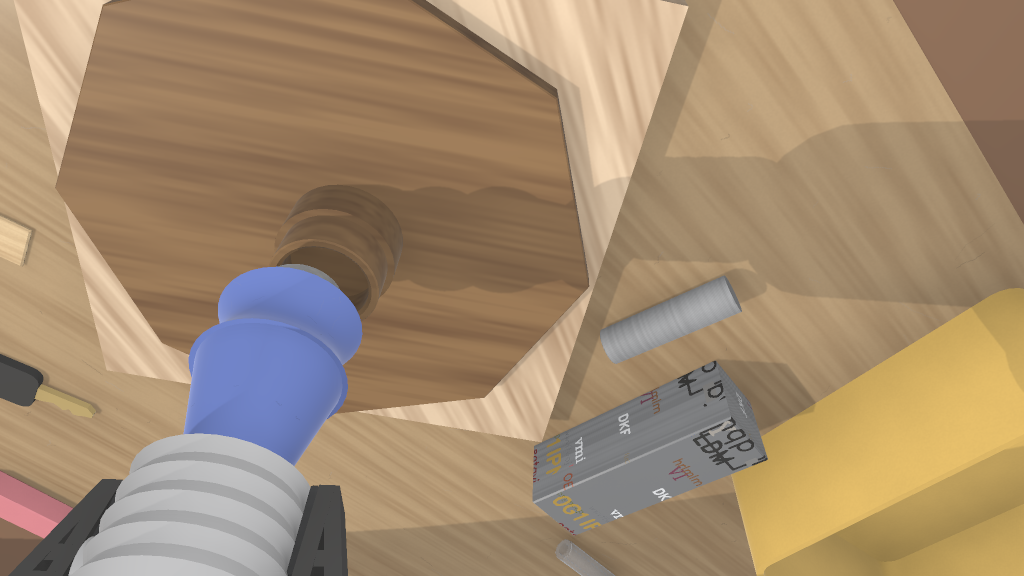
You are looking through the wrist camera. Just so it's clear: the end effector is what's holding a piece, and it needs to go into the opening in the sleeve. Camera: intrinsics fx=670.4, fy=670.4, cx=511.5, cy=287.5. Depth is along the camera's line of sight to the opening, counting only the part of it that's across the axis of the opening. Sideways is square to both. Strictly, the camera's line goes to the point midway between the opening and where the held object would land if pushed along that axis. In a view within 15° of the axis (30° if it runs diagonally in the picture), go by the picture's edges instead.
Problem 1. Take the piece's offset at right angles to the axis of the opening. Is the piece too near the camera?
No
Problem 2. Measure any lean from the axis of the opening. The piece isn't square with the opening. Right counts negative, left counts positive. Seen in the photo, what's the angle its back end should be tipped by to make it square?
2.6°
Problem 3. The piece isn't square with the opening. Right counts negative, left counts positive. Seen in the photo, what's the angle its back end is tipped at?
-2.6°
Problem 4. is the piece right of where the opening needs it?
no
